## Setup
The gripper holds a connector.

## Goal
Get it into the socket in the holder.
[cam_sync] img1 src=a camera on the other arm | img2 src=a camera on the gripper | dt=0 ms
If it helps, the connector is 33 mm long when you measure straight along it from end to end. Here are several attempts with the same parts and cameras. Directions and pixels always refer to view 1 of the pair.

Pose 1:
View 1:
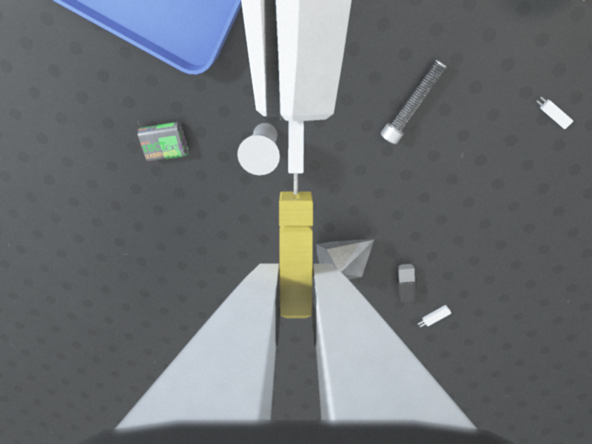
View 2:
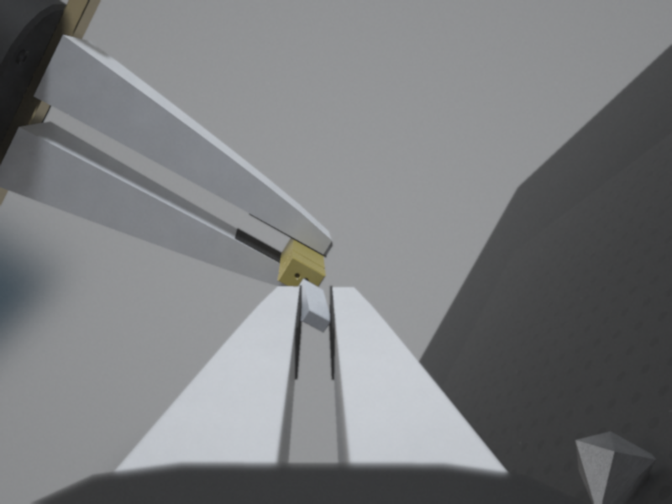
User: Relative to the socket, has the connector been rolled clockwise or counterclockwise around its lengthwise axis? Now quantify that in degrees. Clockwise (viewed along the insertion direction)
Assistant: clockwise, 1.1°
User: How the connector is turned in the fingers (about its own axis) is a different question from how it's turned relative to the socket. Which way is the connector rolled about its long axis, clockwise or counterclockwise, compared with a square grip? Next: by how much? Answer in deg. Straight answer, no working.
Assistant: clockwise, 31.6°
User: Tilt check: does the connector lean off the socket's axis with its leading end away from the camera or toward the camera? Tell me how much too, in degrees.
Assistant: toward, 4.7°
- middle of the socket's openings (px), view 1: [296, 196]
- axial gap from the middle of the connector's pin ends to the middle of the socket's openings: 0.4 mm

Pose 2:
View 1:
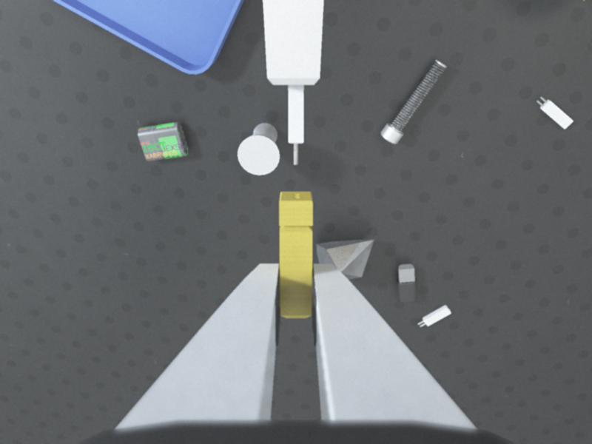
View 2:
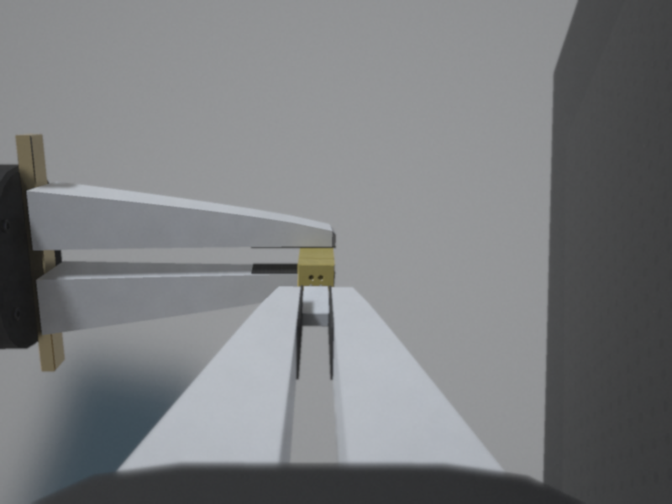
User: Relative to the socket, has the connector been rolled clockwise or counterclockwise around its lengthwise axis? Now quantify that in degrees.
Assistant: 0.0°
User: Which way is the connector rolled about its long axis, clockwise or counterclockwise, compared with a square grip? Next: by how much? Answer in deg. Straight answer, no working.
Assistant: 0.0°
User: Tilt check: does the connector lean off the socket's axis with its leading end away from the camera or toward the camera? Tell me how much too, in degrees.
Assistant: 0.0°
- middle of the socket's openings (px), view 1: [296, 196]
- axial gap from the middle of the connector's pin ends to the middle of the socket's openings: 10.6 mm

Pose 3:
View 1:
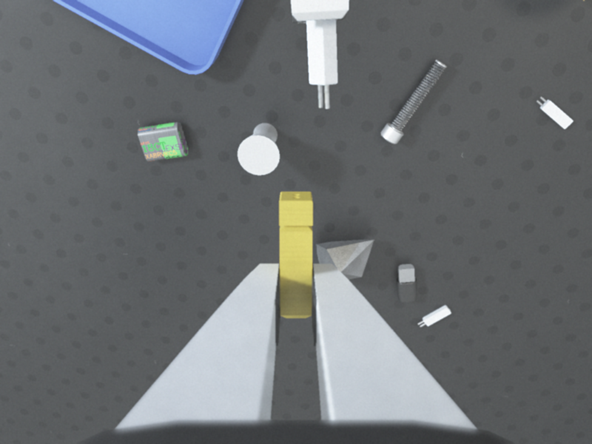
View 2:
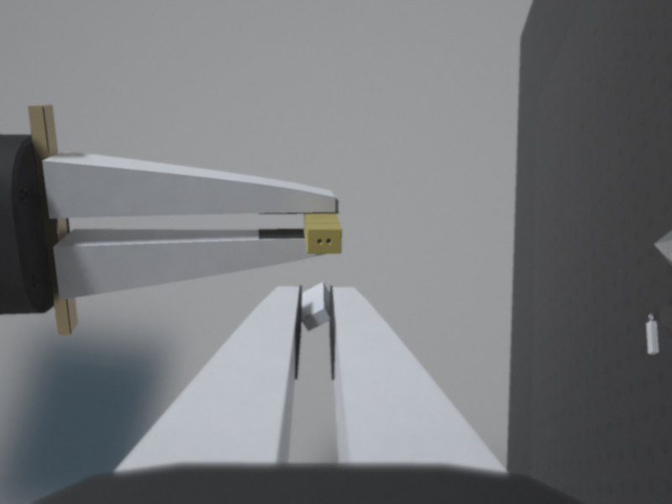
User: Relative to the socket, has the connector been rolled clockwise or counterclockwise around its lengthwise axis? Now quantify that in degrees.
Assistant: counterclockwise, 30.7°
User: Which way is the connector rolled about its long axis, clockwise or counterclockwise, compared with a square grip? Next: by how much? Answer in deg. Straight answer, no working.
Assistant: counterclockwise, 30.7°
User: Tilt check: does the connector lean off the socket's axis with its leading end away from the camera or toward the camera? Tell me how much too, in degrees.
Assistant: away, 3.4°
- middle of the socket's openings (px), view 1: [296, 196]
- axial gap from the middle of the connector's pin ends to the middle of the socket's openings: 28.1 mm

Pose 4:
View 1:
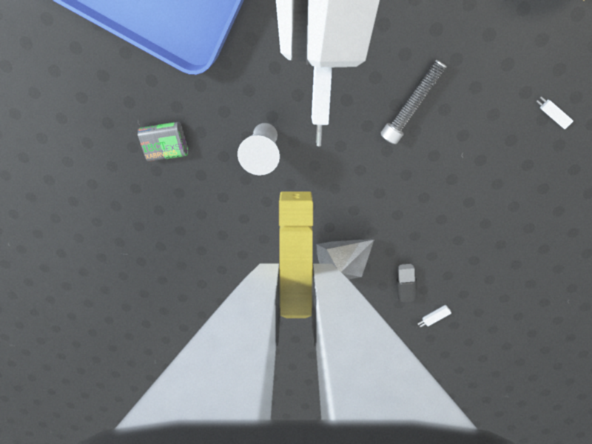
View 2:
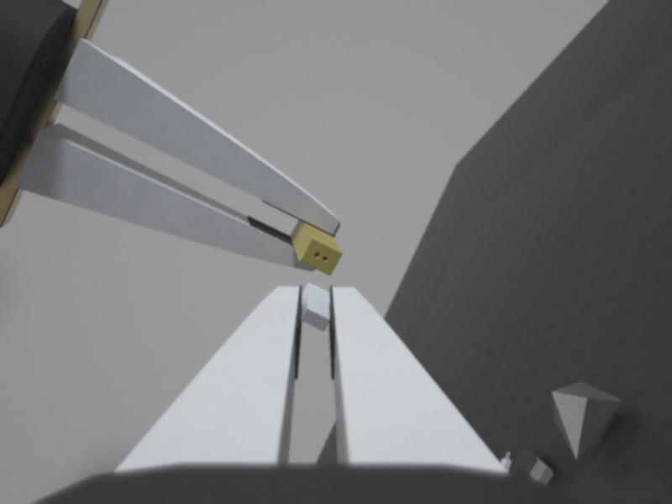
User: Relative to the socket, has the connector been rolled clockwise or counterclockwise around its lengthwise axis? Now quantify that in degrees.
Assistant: counterclockwise, 0.8°
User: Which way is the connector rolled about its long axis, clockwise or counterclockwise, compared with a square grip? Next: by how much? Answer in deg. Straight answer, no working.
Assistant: clockwise, 26.9°
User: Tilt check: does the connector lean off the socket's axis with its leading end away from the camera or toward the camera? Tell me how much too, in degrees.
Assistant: away, 7.7°
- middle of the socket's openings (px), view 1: [296, 196]
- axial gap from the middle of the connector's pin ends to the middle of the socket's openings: 16.9 mm
